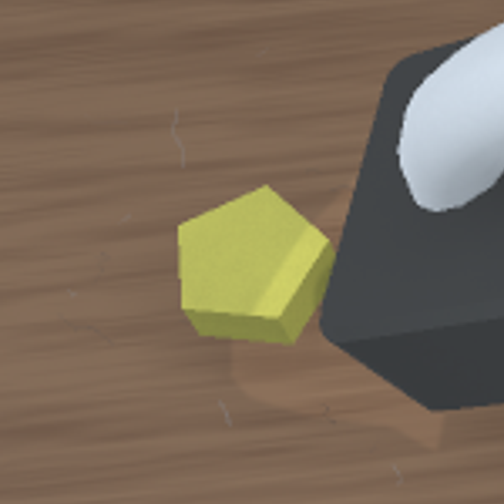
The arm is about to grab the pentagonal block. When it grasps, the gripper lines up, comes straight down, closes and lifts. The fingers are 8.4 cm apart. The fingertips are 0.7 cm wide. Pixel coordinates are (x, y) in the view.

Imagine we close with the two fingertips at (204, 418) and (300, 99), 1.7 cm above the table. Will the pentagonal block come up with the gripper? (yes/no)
no
